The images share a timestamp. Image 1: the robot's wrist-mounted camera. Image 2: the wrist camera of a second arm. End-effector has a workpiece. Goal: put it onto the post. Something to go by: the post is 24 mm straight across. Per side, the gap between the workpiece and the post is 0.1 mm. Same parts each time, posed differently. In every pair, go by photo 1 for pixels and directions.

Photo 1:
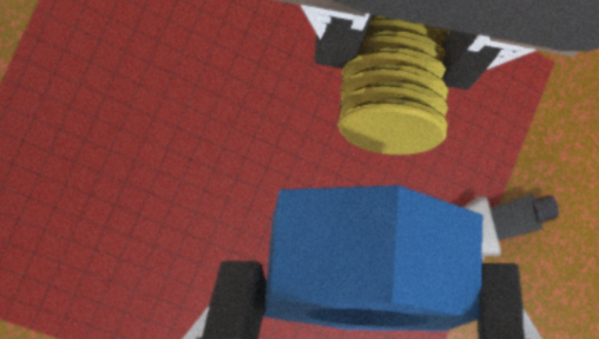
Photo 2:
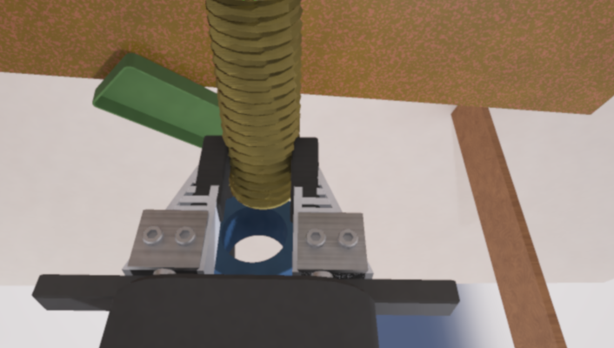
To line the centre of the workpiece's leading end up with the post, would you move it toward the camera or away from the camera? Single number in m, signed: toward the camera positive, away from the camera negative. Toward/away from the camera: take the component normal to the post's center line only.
-0.0061
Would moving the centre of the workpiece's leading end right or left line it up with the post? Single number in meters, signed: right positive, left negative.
0.0031
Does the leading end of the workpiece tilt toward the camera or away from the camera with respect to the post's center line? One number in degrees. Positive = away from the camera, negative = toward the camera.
-2
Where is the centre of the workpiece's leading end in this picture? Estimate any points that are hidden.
[373, 216]
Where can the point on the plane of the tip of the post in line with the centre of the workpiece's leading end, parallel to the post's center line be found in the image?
[378, 121]

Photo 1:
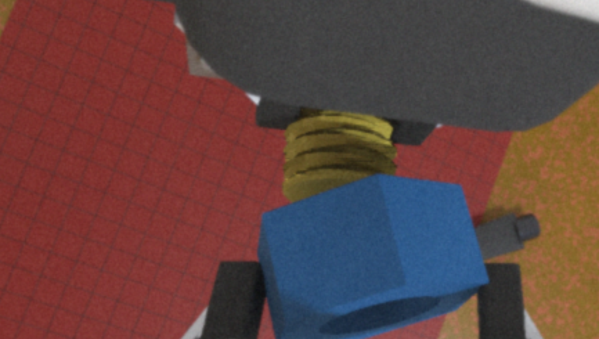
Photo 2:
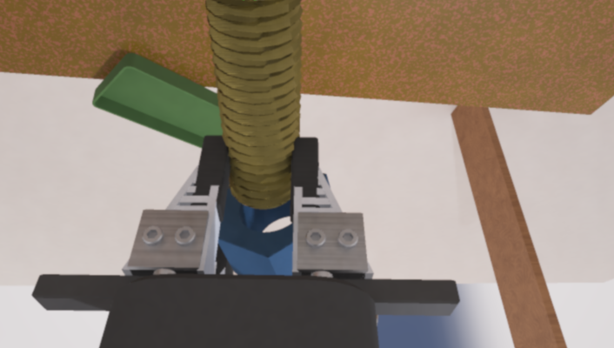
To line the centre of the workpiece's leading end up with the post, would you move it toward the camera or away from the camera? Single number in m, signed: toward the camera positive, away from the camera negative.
-0.0038
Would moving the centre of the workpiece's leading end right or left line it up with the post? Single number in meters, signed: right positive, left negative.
-0.0035
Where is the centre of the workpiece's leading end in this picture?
[356, 218]
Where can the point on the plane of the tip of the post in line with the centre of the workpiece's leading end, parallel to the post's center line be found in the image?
[356, 192]

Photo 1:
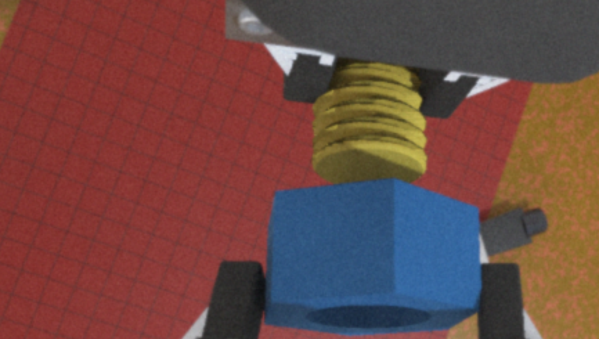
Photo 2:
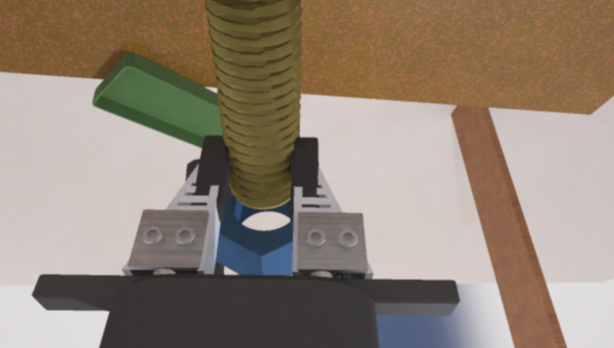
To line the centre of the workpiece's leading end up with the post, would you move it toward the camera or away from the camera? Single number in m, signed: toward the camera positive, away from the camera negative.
0.0000
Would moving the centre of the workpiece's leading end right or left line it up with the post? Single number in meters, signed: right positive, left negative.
0.0000
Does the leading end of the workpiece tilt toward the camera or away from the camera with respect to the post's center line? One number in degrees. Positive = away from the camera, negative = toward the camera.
0
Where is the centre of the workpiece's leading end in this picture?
[369, 217]
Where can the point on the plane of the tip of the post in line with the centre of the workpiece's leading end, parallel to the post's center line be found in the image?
[369, 170]

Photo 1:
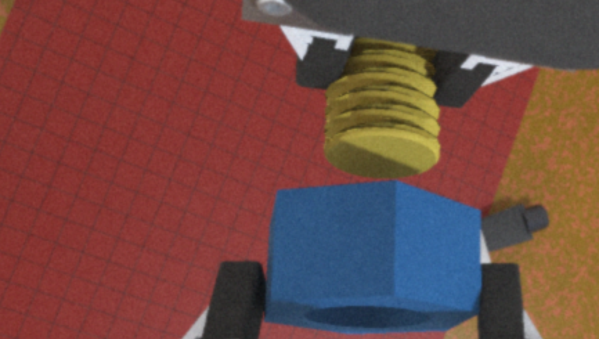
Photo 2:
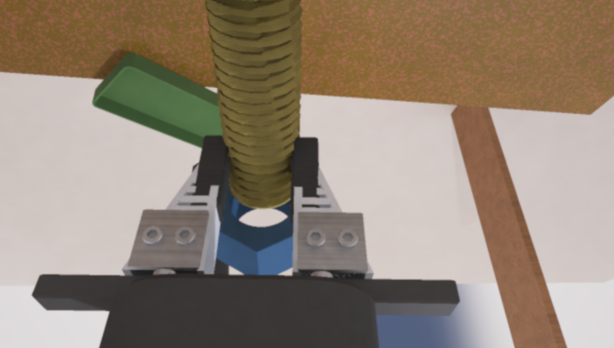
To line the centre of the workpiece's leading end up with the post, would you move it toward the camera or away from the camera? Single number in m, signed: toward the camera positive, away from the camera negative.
0.0024
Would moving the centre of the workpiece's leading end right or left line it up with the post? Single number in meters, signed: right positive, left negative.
0.0020
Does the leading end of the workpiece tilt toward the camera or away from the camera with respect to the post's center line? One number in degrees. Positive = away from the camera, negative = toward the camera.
0
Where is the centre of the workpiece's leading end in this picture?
[371, 217]
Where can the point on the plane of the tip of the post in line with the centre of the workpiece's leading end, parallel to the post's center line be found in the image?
[372, 163]

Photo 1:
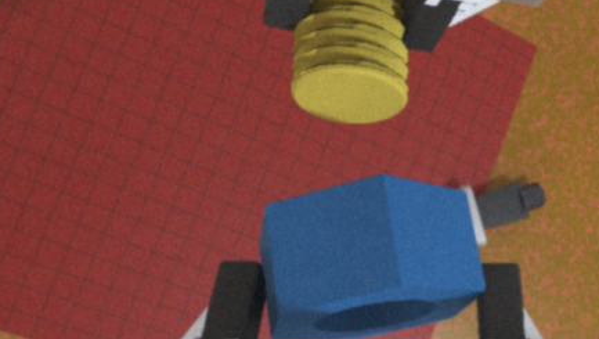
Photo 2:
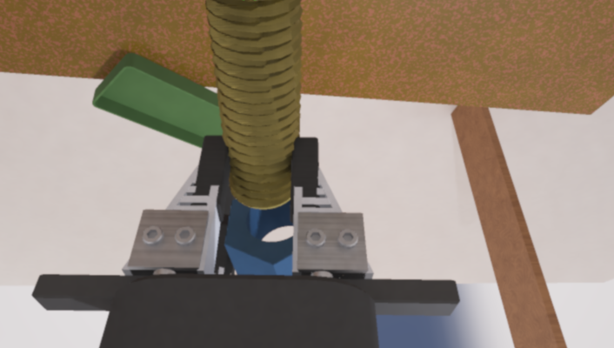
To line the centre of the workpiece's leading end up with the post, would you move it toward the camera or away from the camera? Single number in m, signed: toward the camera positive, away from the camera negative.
0.0047
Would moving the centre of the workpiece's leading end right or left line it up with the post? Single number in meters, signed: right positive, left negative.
-0.0028
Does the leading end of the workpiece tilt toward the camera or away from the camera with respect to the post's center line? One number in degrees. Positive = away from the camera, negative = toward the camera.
2
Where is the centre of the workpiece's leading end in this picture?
[359, 218]
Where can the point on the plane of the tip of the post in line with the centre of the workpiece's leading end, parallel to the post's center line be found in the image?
[363, 111]

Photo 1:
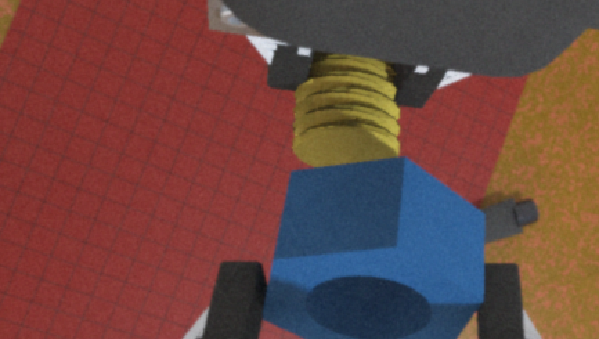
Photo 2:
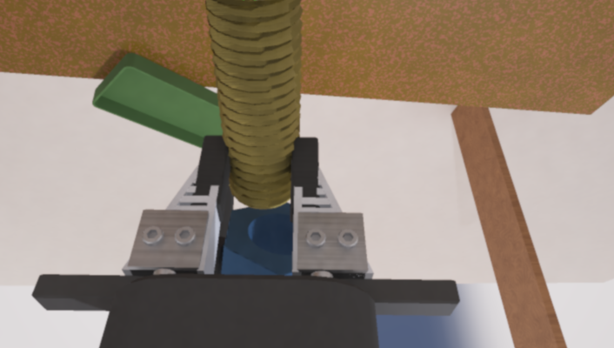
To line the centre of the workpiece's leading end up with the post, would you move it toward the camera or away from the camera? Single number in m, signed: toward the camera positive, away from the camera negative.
-0.0064
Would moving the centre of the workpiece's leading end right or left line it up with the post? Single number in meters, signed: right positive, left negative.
-0.0072
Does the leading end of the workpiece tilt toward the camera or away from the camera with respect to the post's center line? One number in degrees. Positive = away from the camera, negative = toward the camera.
19
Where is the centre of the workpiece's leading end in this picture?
[378, 224]
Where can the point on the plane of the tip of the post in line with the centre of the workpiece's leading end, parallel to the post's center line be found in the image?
[380, 144]
